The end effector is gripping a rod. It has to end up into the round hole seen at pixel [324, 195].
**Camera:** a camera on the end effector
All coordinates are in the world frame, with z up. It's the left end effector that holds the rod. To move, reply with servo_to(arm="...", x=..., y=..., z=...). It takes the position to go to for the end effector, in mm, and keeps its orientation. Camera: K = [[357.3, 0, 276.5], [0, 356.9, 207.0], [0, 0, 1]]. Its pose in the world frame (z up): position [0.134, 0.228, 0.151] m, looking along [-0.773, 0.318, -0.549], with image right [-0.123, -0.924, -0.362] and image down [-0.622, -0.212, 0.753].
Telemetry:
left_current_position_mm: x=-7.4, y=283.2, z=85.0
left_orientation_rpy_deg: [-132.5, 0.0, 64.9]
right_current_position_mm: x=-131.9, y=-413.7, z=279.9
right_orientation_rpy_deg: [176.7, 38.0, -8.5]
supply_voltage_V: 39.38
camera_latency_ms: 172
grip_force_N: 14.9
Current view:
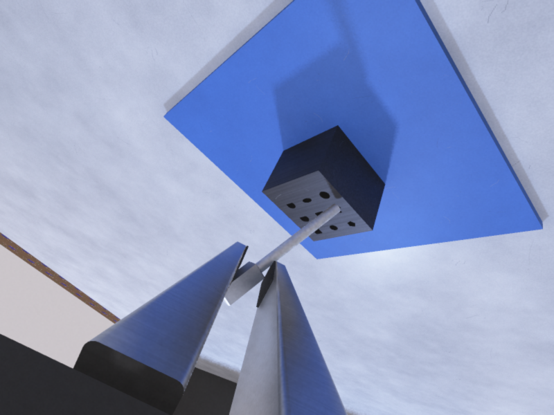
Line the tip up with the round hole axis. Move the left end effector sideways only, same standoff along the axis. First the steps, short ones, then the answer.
Now at x=-7.4, y=283.2, z=85.0
Move by x=3.0, y=7.5, z=0.0
x: -7.4 + 3.0 = -4.4
y: 283.2 + 7.5 = 290.7
z: 85.0 + 0.0 = 85.0
So: servo_to(arm="left", x=-4.4, y=290.7, z=85.0)
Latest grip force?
14.9 N
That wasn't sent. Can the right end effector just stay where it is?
servo_to(arm="right", x=-131.9, y=-413.7, z=279.9)
